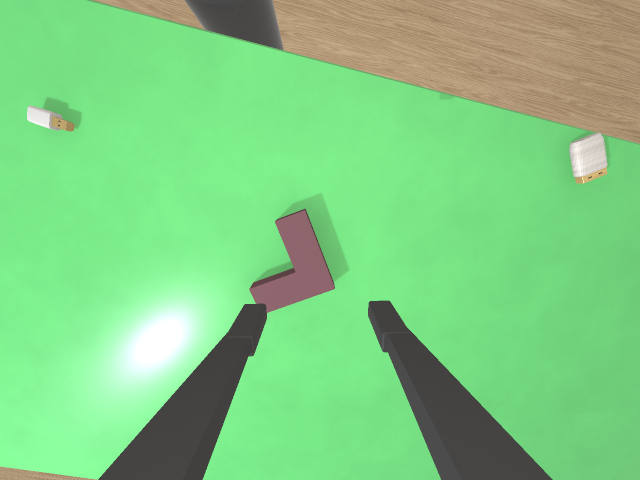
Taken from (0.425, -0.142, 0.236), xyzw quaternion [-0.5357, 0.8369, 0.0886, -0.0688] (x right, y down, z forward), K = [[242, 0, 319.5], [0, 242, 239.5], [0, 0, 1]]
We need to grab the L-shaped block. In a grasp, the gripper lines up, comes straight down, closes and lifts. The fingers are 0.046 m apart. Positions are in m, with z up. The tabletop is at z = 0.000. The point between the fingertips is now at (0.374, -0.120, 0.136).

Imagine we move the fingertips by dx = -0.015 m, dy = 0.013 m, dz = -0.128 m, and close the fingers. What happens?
It's held firmly, and lifts cleanly.

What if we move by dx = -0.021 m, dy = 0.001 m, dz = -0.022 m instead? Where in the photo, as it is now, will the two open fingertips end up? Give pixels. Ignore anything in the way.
(290, 322) and (372, 320)

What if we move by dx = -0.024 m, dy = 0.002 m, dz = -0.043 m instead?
(293, 310) and (364, 308)
